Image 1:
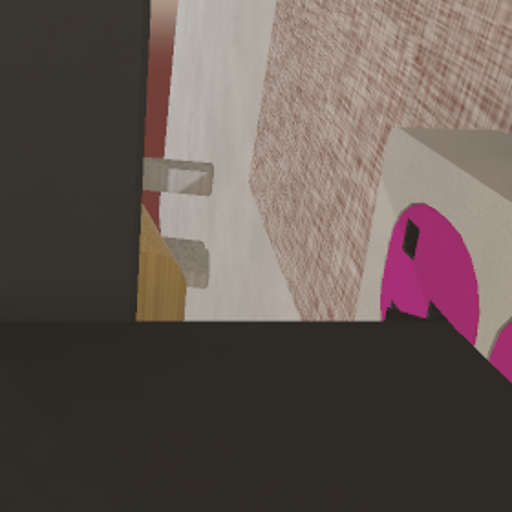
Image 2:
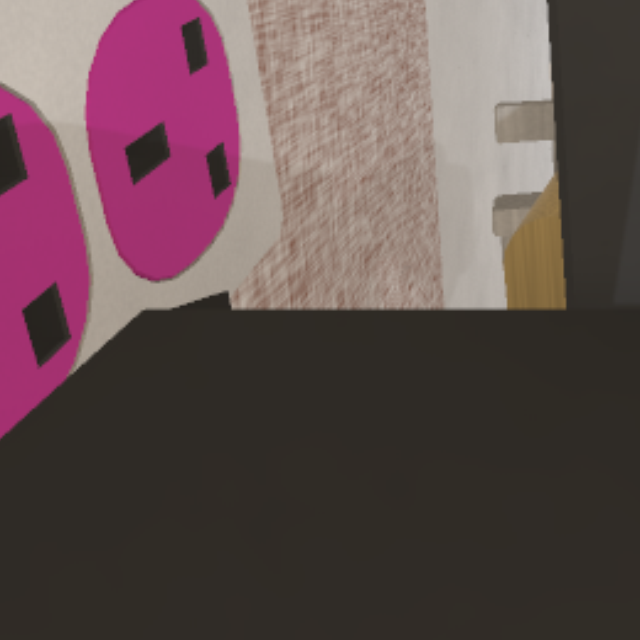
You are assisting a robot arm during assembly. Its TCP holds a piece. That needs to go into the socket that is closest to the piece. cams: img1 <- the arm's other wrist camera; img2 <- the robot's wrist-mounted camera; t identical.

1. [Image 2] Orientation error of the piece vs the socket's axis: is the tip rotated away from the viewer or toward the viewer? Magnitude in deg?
toward, 6 deg
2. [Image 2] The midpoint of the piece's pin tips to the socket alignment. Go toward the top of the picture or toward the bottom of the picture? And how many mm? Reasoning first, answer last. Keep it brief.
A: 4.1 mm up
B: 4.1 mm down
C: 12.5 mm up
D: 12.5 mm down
Tip at (496, 201), socket at (176, 131)
Gap along the axis ≈ 47.6 mm
Pushed straight in, it lands at (184, 213)
Its miss has a component of 81.6 px toward the bottom of the picture
Scale that way ≈ 6.53 px/mm
Offset = 81.6 / 6.53 = 12.5 mm
Final answer: C
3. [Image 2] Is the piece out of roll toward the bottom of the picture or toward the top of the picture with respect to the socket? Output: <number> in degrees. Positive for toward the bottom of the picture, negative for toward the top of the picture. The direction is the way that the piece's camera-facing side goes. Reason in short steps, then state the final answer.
Across its tip, its midline runs from (491, 115) to (500, 285)
Matched to the socket, that would run from (490, 120) to (501, 278)
So it's rolled about 11° toward the top of the picture
Final answer: -11
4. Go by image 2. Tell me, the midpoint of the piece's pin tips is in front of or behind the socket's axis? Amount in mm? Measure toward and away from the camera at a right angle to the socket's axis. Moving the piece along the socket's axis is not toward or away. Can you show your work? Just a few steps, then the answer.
Image 2: tip at (496, 201), socket at (176, 131)
Image 1: tip at (208, 245), socket at (421, 304)
Let g be the gap along the axis, d the offset away from image 2's camera, and s the offset downward in image 2
s ≈ 12.5 mm
In image 2 it looks 43.4 mm out along the axis: 0.88 g + 0.47 d - 0.02 s = 43.4
In image 1 it looks -9.8 mm across the axis (down is positive): -0.84 d - 0.55 s = -9.8
Solving: g = 47.7 mm, d = 3.5 mm
Final answer: behind, 3.5 mm
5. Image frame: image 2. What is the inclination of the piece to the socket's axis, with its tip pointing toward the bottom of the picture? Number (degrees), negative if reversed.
2
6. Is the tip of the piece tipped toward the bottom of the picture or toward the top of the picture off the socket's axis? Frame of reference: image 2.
down
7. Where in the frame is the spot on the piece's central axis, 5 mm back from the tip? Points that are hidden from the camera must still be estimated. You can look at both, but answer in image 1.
(184, 243)
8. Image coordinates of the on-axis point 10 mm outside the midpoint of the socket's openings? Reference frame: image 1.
(374, 301)
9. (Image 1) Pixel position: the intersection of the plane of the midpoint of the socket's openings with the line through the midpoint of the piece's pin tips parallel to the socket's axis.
(437, 257)
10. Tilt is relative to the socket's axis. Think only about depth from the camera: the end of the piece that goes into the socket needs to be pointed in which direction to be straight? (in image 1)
Away from the camera
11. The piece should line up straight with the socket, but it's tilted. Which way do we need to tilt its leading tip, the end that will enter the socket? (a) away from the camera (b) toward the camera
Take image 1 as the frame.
a
